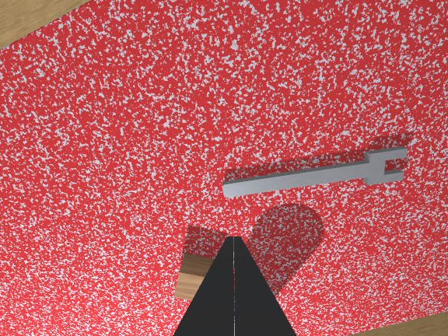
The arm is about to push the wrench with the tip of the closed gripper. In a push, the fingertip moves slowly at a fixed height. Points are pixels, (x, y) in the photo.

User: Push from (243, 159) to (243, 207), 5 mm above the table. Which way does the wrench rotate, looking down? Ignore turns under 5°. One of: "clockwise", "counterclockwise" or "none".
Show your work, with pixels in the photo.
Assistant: In the photo, it goes mostly down.
The center of mass is at (318, 175).
The push's line passes left of the center of mass.
Pushing down, left of the center of mass, turns it counterclockwise.
Answer: counterclockwise
